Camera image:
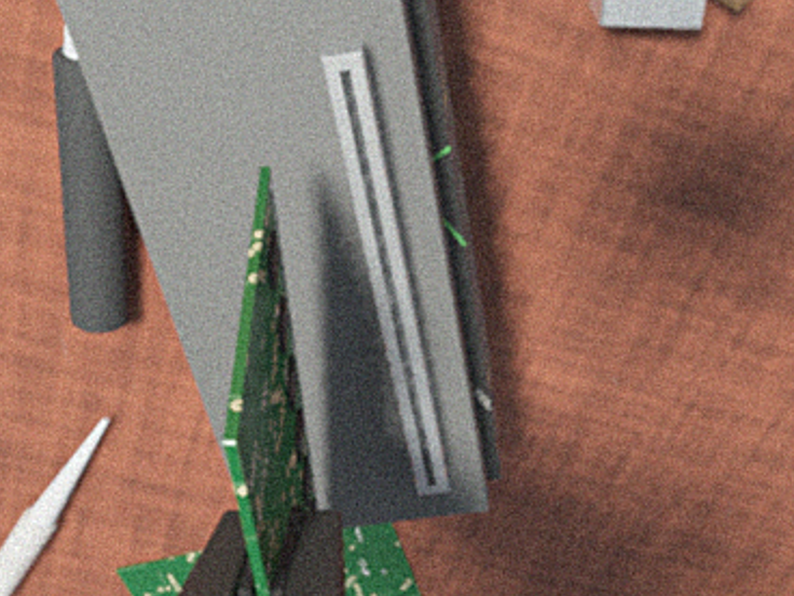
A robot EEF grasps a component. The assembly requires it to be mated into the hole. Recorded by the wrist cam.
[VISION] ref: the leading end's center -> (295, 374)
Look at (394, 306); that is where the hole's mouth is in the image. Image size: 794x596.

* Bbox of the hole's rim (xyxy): [341, 81, 435, 479]
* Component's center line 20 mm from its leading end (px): (289, 454)
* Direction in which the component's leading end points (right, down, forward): [-0.06, -0.68, 0.73]
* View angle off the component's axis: 46°
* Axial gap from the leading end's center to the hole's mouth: 9.3 mm
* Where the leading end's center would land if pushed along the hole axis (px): (300, 346)
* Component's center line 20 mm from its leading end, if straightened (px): (284, 441)
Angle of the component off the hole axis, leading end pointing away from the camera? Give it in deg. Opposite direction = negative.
-9
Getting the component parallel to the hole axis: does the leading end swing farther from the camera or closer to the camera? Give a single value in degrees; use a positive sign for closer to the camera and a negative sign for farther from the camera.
-9
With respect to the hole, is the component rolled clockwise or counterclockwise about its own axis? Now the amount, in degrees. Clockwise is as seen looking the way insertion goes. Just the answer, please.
8° clockwise
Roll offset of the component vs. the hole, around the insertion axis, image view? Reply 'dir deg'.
cw 8
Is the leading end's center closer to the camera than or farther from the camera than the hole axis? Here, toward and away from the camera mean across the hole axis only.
Farther
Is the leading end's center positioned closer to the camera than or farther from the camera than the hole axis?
Farther
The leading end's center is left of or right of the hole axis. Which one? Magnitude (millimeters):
17.8 mm left
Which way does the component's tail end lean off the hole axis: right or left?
Right
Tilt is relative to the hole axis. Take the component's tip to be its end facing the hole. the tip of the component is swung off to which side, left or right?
left
